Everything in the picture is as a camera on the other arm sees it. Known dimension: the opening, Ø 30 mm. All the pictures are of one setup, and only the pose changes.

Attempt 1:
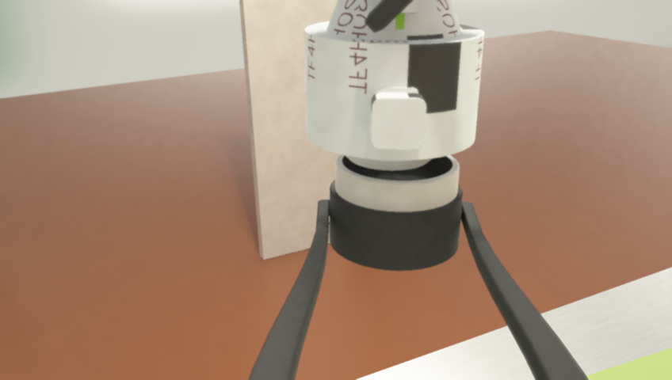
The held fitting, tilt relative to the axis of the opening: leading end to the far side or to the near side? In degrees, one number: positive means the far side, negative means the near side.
-0.2
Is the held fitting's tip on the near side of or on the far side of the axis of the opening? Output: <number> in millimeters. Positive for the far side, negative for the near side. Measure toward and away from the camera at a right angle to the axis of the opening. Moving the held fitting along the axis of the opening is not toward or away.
-0.3
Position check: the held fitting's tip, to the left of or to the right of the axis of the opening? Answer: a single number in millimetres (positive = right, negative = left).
-2.3
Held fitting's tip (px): (388, 157)

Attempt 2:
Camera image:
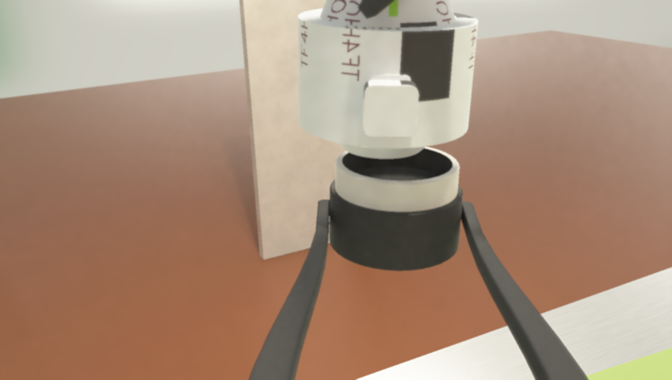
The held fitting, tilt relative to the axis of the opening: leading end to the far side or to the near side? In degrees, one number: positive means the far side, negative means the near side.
0.3
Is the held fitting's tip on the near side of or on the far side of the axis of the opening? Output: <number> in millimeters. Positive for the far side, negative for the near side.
0.2
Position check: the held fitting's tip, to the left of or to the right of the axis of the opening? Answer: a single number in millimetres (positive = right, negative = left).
-4.4
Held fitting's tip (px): (381, 145)

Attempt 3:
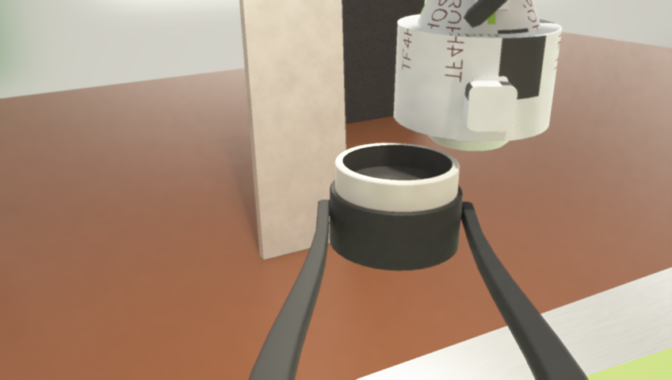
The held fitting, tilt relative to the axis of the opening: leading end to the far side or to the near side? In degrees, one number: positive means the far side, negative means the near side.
1.0
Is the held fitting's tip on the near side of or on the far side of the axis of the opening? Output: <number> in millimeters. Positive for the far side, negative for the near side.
23.2
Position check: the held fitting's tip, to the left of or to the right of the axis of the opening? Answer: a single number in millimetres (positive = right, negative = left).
19.5
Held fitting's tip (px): (468, 139)

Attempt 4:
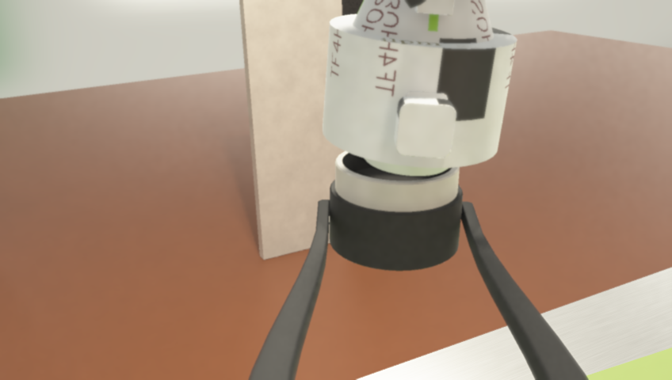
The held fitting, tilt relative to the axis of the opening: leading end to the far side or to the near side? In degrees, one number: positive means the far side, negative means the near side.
1.1
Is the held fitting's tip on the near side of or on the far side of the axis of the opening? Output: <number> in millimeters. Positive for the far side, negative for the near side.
-6.4
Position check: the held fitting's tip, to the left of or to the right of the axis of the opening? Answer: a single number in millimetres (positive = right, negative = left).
2.4
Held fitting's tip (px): (406, 160)

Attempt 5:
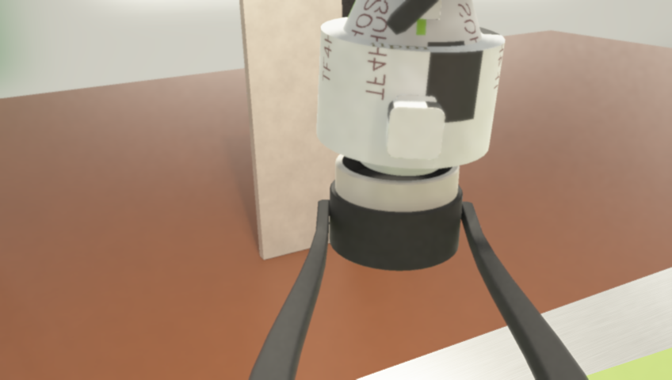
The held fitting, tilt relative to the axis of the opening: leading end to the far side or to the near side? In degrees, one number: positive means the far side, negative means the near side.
2.2
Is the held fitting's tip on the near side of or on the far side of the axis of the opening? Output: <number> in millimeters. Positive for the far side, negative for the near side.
-3.4
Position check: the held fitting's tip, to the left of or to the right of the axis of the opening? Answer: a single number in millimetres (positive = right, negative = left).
0.7
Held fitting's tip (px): (399, 160)

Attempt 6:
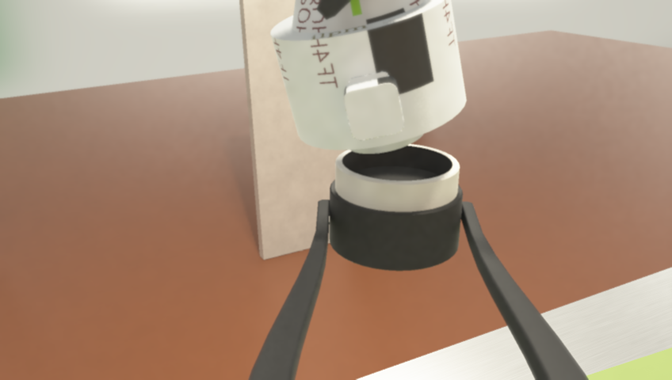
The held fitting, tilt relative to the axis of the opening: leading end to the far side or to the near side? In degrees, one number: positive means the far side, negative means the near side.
5.7
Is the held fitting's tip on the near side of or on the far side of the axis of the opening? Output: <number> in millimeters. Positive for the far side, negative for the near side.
-0.4
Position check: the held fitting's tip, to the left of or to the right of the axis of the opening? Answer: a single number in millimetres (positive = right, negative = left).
-3.4
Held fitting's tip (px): (385, 135)

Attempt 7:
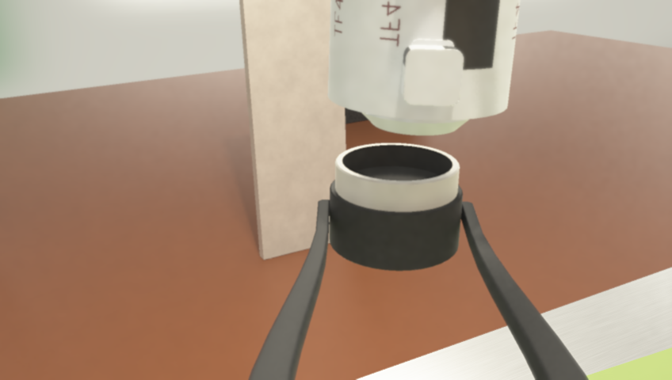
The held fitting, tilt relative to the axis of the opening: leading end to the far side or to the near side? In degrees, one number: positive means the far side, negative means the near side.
-1.9
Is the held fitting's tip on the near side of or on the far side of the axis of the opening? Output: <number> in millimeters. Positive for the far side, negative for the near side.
-6.1
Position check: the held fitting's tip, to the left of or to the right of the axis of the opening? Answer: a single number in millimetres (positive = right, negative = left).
4.1
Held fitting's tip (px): (414, 124)

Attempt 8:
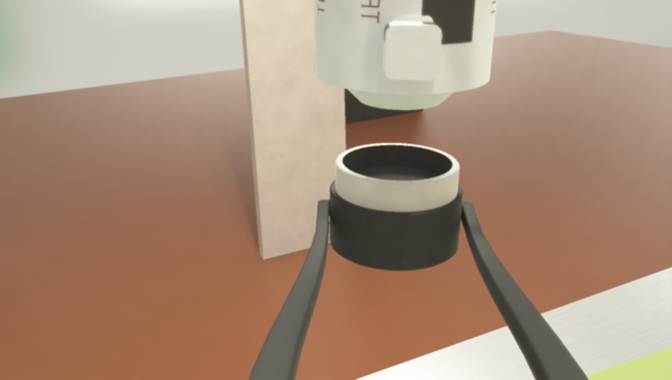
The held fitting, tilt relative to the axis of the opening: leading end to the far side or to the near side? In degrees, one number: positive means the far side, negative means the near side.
0.0
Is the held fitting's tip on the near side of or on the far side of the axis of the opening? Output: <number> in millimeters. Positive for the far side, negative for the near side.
0.0
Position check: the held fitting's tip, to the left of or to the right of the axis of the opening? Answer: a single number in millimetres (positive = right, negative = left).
0.0
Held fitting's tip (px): (399, 99)
